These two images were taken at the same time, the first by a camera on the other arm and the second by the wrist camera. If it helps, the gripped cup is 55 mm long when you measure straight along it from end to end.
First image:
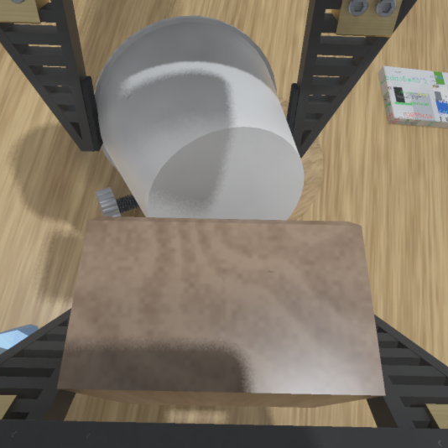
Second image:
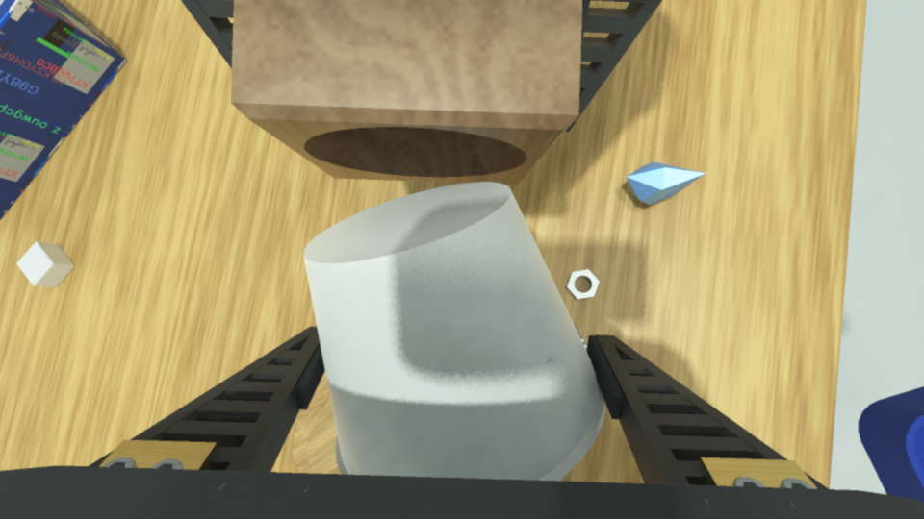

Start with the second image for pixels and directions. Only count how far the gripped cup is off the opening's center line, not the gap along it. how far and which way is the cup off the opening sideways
2 mm left
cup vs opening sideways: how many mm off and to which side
2 mm, left
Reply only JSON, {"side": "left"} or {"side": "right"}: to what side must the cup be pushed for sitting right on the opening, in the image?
{"side": "right"}
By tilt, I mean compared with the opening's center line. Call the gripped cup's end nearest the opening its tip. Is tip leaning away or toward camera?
toward
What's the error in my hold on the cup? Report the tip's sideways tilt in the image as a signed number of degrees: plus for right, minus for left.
-19°
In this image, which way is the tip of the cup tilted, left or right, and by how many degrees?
Left, 19 degrees
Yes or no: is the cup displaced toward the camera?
Yes
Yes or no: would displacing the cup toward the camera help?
No
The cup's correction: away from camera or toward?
Away from the camera.
